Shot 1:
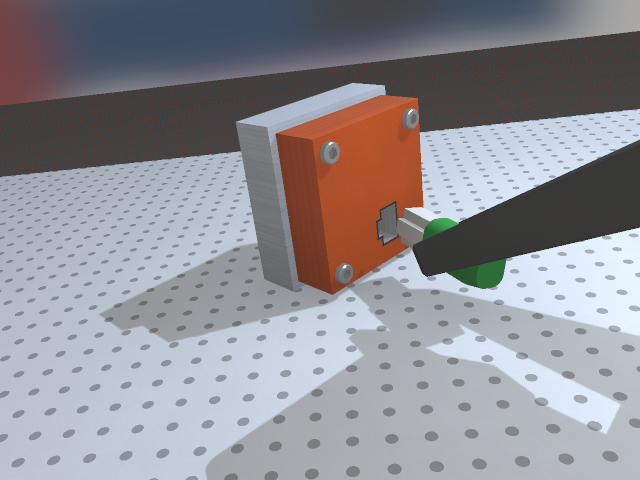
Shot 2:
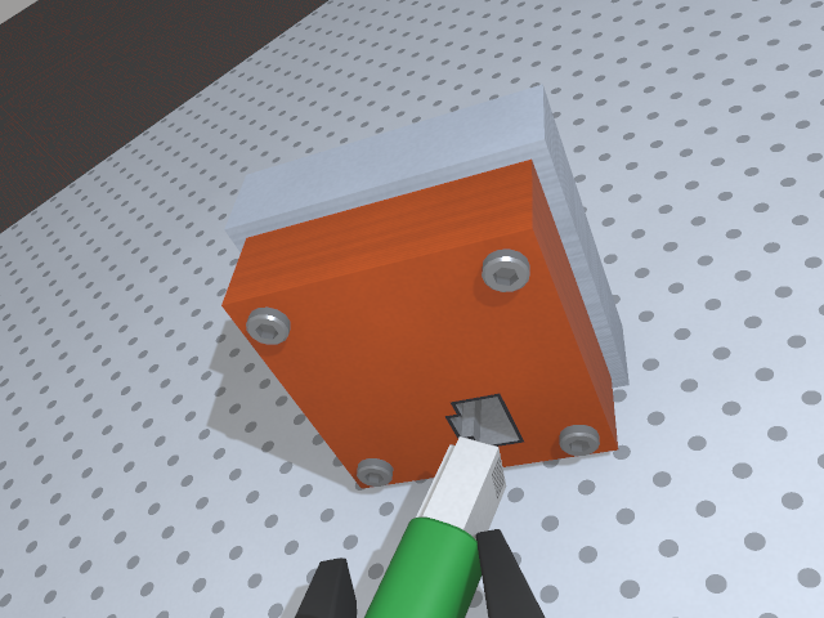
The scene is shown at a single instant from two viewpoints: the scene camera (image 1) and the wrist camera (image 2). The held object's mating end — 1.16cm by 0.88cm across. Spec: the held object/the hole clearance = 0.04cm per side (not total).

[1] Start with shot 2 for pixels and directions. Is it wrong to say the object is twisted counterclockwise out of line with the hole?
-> Yes

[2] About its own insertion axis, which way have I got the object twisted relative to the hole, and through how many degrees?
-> Clockwise, through 12 degrees.

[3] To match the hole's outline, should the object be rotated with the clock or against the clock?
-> against

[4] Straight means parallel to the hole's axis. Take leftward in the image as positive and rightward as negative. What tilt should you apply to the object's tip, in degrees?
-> 19°

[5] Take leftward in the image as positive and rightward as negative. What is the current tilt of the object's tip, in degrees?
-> -19°

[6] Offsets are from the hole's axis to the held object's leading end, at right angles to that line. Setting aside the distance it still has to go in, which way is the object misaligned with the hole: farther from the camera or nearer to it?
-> Nearer

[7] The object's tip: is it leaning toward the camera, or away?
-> toward

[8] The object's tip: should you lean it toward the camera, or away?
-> away

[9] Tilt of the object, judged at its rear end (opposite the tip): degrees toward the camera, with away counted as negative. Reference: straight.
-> -6°
